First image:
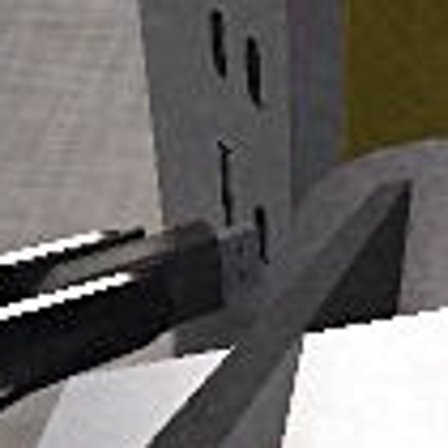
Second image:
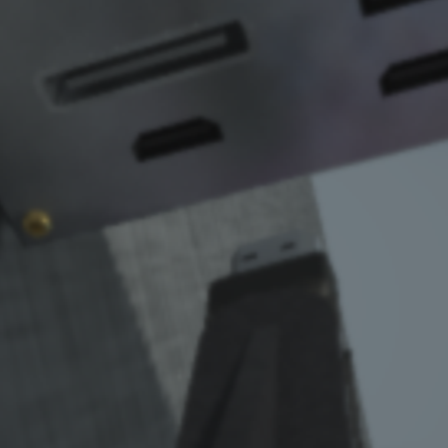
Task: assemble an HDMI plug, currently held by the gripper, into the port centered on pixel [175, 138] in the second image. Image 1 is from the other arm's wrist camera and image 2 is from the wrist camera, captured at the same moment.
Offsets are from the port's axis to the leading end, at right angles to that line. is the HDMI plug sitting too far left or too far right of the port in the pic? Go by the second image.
too far right
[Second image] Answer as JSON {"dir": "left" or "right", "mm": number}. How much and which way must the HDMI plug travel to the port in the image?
{"dir": "left", "mm": 16}
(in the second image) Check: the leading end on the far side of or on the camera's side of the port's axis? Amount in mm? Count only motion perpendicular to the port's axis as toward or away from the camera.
11 mm to the far side
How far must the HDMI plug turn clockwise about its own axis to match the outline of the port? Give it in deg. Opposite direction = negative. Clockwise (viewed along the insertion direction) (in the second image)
3
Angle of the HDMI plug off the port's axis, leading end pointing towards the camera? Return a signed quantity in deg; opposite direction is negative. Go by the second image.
-4
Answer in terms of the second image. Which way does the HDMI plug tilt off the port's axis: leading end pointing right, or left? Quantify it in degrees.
2° right
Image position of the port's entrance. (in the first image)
(260, 233)
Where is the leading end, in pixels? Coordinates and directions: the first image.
(255, 249)
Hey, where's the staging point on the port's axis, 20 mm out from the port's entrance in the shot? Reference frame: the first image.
(179, 265)
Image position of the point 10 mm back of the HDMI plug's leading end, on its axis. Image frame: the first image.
(210, 265)
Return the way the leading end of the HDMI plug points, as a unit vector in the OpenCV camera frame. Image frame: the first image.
[0.83, -0.35, 0.43]
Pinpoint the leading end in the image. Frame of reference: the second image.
(274, 247)
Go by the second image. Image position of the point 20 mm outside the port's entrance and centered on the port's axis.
(165, 217)
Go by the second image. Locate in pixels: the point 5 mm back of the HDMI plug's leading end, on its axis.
(273, 266)
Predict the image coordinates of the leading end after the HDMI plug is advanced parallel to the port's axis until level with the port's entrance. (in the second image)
(273, 203)
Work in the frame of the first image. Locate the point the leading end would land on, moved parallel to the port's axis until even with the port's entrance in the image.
(302, 230)
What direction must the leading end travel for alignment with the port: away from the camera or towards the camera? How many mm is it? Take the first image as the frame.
20 mm away
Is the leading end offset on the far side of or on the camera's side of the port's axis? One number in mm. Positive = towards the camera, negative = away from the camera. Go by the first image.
20
